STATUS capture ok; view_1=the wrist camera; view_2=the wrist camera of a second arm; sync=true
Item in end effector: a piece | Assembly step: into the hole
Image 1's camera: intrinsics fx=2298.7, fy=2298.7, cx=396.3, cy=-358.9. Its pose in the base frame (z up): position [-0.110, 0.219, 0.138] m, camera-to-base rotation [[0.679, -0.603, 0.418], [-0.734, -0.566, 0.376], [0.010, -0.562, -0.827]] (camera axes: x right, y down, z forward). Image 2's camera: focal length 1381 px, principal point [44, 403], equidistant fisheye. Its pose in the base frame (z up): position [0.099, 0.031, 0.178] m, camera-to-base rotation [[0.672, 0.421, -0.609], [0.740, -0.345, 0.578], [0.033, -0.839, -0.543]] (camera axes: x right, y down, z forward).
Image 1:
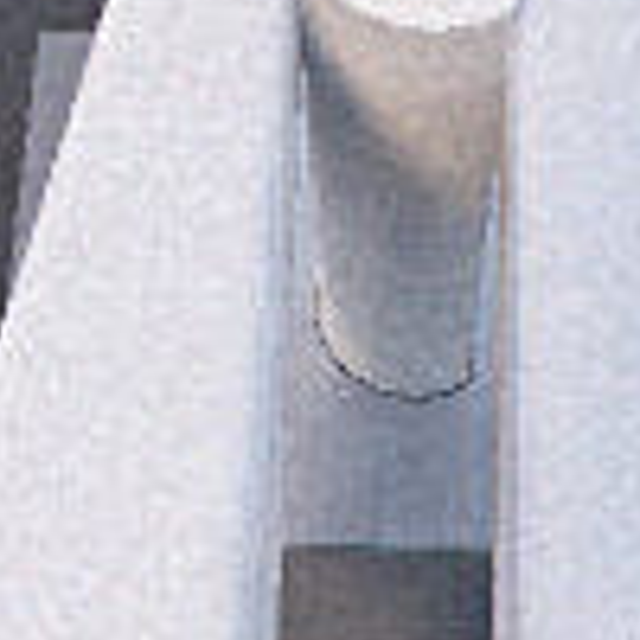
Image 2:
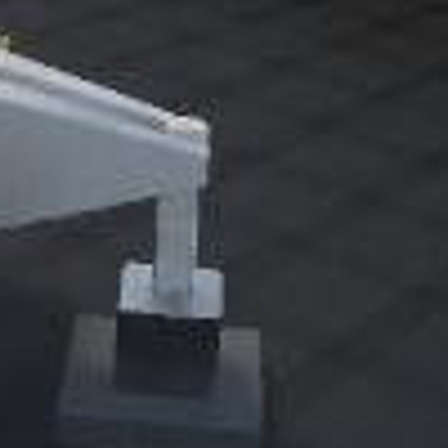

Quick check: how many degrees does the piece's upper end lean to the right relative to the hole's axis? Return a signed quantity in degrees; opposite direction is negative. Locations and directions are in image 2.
0.2
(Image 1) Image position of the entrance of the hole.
[414, 297]
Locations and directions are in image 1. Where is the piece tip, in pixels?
[414, 296]
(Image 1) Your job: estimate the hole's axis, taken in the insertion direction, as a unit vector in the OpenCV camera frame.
[-0.01, 0.56, 0.83]
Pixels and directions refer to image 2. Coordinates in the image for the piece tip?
[171, 287]
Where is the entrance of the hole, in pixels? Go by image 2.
[171, 288]
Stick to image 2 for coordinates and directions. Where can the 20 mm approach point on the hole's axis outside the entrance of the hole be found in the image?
[178, 209]
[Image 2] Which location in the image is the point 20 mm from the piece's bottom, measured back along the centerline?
[178, 208]
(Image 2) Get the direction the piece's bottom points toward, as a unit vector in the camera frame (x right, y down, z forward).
[-0.04, 0.84, 0.54]
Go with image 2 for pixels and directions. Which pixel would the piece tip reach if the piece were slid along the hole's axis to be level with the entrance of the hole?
[171, 288]
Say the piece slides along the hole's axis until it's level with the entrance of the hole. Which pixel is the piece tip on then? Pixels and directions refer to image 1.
[414, 297]
